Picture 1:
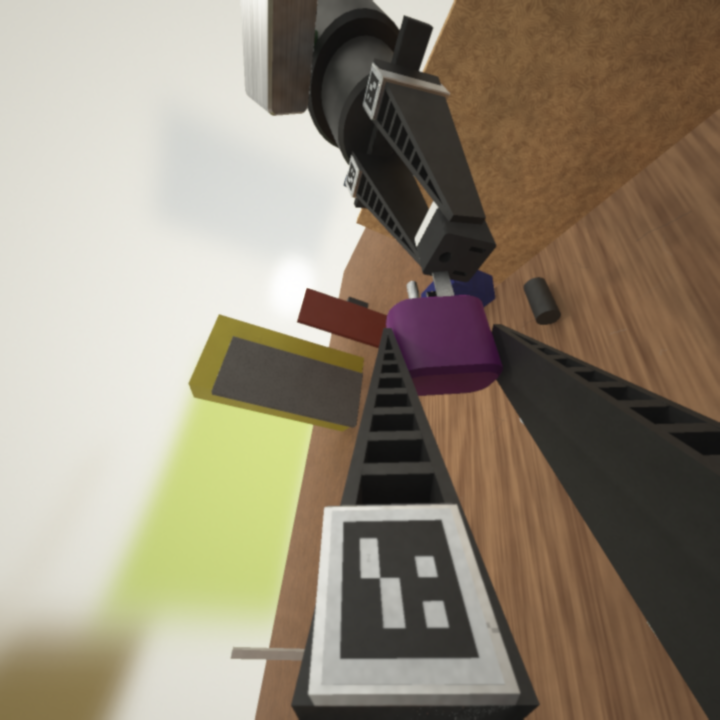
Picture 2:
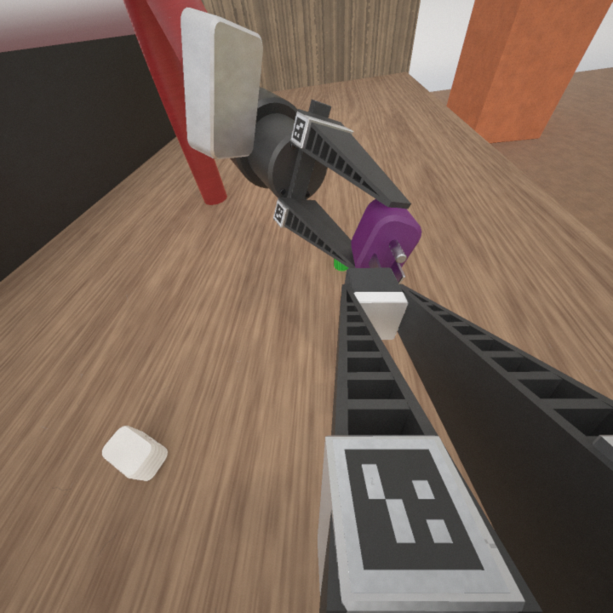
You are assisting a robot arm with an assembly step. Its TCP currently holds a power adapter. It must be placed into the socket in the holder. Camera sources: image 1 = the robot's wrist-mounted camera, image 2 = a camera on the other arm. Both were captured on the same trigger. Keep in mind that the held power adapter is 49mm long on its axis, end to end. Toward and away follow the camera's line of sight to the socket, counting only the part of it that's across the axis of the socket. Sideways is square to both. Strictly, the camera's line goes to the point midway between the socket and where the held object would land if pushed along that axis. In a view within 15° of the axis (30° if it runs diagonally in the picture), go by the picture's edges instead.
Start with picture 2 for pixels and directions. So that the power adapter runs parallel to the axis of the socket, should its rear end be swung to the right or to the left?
left
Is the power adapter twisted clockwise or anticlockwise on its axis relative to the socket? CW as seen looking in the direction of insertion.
anticlockwise
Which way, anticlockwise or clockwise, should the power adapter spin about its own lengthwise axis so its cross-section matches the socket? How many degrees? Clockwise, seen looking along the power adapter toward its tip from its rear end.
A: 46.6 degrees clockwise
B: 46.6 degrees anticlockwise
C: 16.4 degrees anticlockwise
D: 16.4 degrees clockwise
D
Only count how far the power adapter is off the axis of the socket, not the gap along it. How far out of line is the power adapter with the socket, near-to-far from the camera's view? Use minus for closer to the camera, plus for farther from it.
-2 mm
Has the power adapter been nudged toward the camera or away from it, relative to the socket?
Toward it
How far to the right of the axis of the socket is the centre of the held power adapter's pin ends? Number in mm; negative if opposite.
16
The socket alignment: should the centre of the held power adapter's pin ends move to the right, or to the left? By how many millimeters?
left, 16 mm
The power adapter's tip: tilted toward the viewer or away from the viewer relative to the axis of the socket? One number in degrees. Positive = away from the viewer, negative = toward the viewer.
-4.1
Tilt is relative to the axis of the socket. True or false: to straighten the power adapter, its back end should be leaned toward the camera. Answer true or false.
true
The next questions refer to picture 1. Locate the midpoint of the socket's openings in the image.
(457, 260)
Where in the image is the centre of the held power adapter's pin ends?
(424, 283)
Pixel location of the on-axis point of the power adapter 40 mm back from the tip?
(442, 362)
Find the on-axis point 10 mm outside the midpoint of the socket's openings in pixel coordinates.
(463, 276)
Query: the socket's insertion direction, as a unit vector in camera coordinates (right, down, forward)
[-0.02, -0.85, 0.52]
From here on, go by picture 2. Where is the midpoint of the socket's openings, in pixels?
(365, 287)
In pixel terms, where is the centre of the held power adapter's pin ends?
(394, 269)
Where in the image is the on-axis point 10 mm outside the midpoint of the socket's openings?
(361, 276)
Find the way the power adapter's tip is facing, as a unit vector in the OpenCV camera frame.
[-0.07, 0.64, -0.77]
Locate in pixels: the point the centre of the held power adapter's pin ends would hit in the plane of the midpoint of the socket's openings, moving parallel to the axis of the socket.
(396, 272)
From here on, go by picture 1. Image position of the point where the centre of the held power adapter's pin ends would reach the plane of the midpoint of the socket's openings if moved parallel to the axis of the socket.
(423, 279)
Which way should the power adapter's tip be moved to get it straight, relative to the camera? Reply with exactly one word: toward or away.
away
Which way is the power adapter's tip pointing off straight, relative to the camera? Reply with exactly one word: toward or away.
toward
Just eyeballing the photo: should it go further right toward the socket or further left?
It should go further right.
